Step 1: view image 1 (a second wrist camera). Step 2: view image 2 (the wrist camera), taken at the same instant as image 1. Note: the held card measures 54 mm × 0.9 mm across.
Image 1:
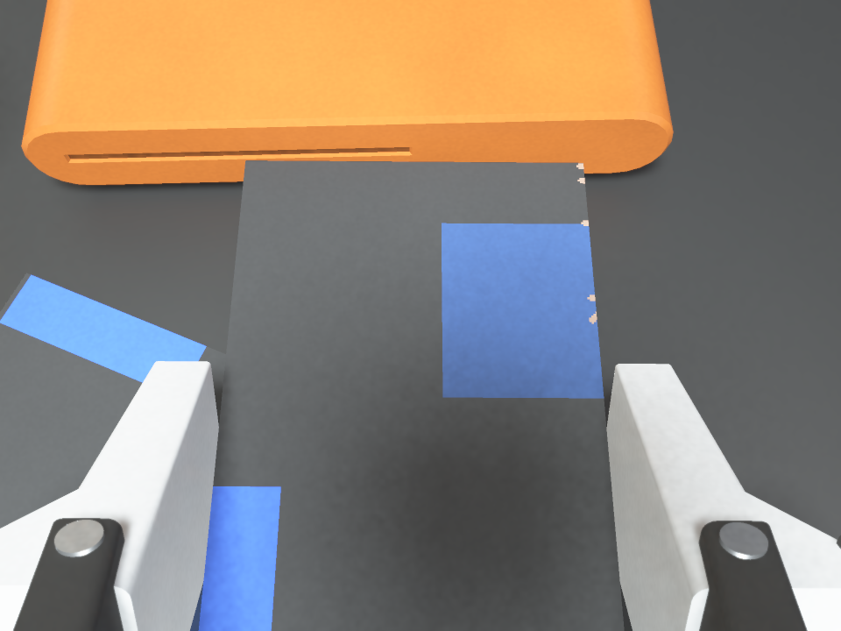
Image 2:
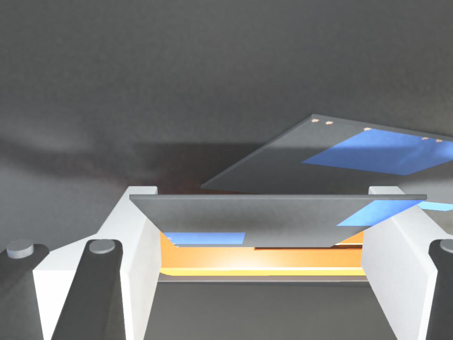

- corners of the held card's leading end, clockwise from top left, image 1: [254, 159], [574, 162], [573, 165], [255, 163]
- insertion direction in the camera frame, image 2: [0.04, 0.26, 0.96]
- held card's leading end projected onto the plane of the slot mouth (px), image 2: [252, 246]
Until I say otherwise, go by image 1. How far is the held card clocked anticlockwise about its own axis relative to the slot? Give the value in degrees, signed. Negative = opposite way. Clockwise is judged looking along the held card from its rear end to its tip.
0
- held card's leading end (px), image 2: [253, 246]
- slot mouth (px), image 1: [239, 155]
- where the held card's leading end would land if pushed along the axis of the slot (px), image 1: [414, 151]
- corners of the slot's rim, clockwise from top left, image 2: [257, 244], [406, 244], [407, 248], [257, 248]
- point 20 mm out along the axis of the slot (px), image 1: [233, 265]
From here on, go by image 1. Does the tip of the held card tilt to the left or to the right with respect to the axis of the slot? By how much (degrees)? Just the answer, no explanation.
right, 2°
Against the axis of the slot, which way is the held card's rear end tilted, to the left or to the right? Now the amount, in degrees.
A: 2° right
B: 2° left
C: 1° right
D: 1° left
B
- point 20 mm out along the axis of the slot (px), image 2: [342, 239]
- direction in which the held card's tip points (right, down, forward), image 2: [0.00, 0.26, 0.97]
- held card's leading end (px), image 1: [414, 162]
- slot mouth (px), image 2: [331, 246]
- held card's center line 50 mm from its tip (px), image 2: [263, 225]
